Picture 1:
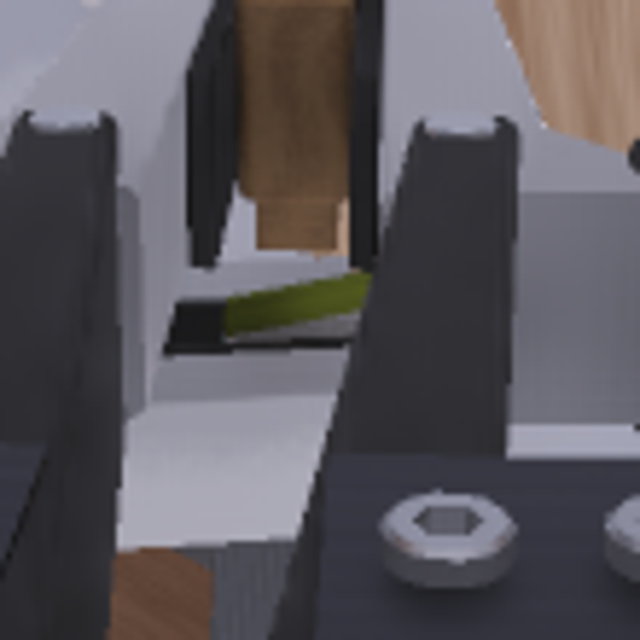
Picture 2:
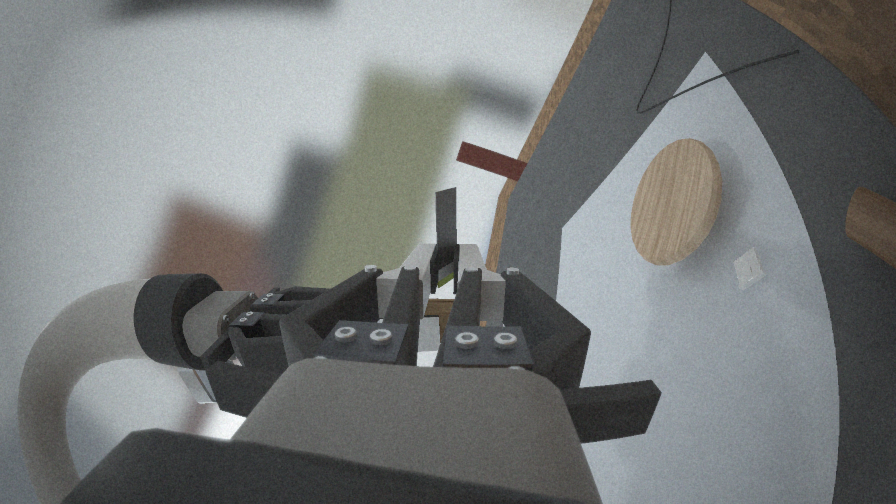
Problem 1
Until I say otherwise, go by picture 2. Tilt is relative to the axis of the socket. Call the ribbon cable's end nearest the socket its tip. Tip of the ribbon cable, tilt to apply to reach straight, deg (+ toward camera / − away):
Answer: 3.7°
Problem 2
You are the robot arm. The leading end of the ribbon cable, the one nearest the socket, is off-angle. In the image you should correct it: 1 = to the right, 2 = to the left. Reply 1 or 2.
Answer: 2
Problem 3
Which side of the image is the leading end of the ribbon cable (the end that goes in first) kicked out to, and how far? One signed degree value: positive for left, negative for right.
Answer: -2.5°
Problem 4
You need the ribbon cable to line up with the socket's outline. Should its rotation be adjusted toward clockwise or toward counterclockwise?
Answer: It should be adjusted toward clockwise.
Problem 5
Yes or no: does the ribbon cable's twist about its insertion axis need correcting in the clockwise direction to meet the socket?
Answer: Yes
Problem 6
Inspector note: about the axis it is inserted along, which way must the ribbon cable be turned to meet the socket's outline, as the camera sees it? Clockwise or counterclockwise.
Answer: clockwise
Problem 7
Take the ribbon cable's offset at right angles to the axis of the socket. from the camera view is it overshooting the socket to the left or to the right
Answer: to the right
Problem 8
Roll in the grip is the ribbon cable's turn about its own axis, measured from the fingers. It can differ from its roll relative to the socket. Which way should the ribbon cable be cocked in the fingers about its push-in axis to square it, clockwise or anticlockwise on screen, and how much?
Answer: anticlockwise, 29.8°
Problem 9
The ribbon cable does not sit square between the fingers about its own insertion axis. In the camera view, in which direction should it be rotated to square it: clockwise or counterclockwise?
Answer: Counterclockwise
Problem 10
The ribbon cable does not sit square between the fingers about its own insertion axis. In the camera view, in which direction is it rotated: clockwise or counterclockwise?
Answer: Clockwise
